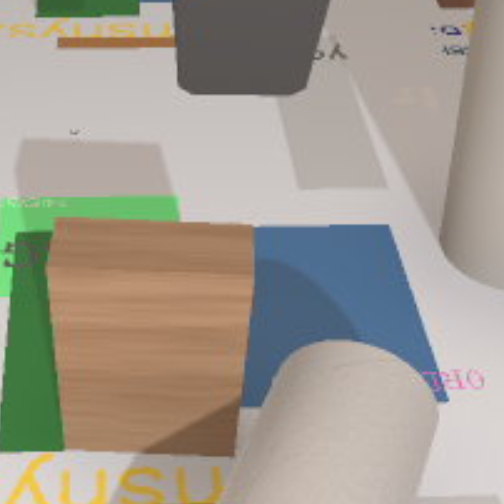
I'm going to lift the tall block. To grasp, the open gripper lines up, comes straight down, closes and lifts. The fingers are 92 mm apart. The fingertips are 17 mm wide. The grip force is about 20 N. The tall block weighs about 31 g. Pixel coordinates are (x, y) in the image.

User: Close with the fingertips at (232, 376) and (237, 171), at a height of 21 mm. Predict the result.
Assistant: A finger hits the tall block on the way in.
